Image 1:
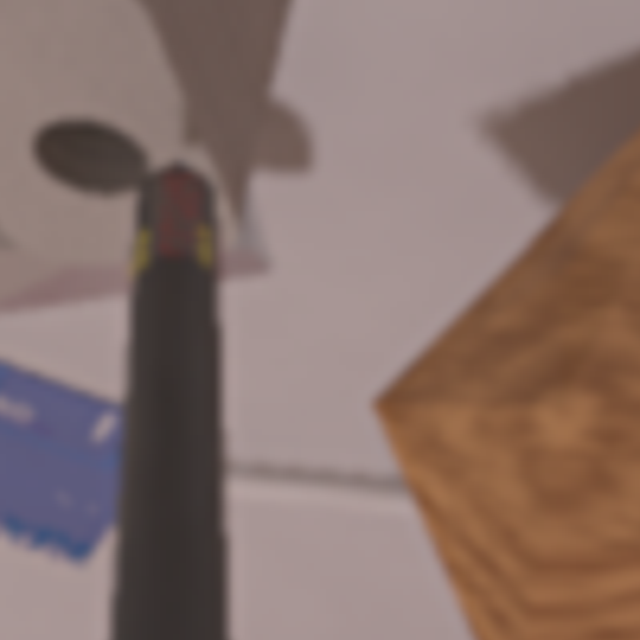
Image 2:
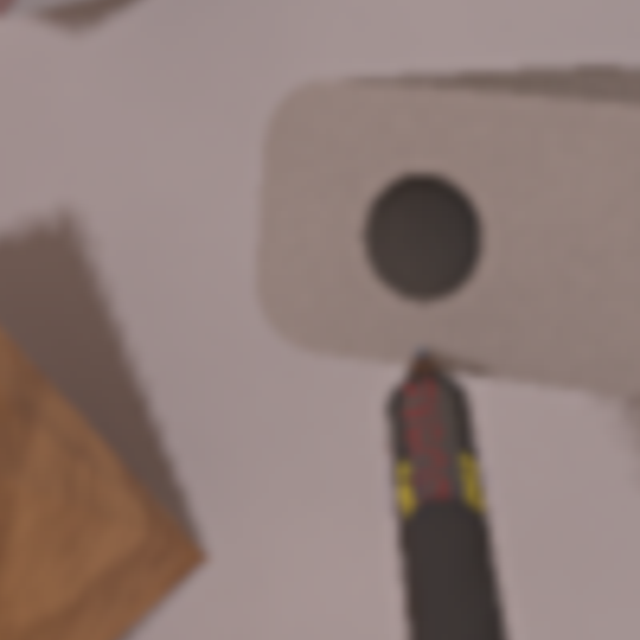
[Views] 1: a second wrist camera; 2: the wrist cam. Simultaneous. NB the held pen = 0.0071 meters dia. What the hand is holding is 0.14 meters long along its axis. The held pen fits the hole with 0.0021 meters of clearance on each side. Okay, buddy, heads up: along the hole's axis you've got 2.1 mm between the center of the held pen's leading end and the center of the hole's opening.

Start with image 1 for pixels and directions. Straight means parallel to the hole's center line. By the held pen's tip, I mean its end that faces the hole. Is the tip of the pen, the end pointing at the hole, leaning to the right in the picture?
No

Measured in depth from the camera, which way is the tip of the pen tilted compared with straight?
Away from the camera

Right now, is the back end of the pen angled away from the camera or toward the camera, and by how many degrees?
Toward the camera, 33 degrees

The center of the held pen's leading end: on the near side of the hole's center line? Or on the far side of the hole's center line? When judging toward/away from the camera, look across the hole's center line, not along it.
Near side

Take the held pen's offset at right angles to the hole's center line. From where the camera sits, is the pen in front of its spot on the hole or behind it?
in front
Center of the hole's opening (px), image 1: [90, 157]
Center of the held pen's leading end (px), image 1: [177, 162]
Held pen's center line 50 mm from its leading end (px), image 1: [173, 418]
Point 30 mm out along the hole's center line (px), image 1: [6, 438]
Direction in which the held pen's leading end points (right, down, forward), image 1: [0.00, -0.25, 0.97]
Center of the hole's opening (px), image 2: [422, 237]
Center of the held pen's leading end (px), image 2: [420, 351]
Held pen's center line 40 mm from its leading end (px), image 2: [455, 619]
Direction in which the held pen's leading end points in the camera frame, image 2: [0.00, -0.51, 0.86]
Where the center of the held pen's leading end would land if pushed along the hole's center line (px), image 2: [430, 348]
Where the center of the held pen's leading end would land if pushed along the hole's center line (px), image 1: [182, 144]
